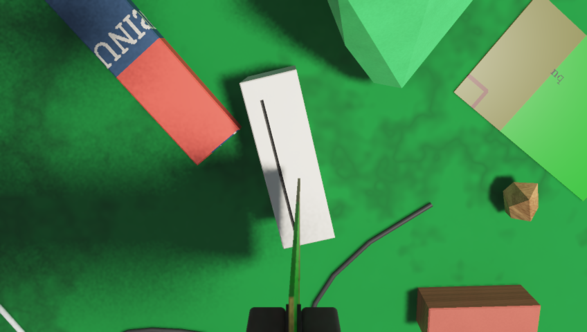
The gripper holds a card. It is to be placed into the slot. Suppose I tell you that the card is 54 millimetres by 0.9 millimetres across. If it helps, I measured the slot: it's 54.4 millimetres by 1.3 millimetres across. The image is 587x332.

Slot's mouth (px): (278, 167)
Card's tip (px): (298, 249)
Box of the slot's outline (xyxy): [260, 102, 295, 228]
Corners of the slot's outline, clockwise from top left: (260, 102), (263, 102), (295, 227), (292, 228)
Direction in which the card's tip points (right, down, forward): [0.03, -0.21, 0.98]
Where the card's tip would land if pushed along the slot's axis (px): (297, 229)
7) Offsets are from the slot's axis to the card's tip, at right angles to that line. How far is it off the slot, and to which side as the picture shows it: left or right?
7.8 mm to the right
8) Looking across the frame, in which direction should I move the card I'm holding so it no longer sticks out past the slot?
To the left.
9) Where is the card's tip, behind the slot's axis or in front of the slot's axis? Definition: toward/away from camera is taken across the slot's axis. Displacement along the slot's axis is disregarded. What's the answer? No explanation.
Behind
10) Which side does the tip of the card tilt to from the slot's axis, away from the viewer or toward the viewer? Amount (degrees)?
3 degrees away
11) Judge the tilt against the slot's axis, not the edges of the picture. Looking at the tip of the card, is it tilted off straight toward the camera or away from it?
Away
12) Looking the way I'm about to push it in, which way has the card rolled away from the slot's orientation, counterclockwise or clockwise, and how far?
Clockwise, 13°.
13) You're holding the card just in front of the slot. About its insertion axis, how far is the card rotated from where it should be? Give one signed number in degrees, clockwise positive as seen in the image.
+13°
